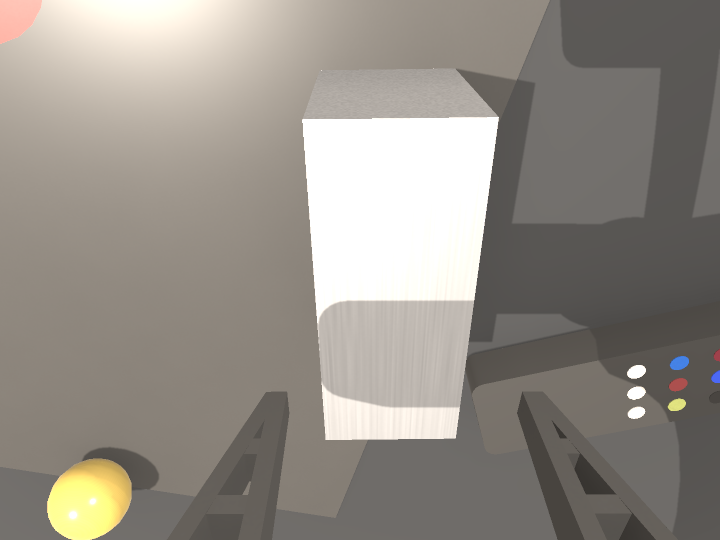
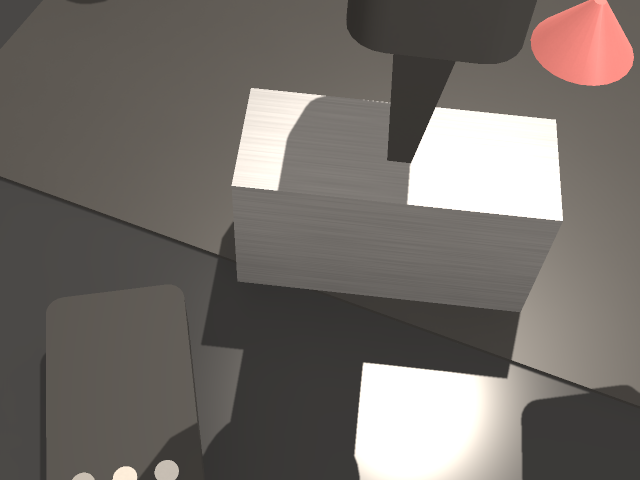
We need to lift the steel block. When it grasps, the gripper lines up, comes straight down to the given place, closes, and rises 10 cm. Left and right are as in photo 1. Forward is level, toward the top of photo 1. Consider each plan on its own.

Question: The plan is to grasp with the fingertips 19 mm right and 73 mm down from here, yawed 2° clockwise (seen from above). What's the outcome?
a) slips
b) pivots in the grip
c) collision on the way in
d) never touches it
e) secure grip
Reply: c

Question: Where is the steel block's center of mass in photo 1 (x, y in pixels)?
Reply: (389, 258)

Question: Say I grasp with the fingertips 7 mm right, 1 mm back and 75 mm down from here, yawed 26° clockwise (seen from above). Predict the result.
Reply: A finger hits the steel block on the way in.
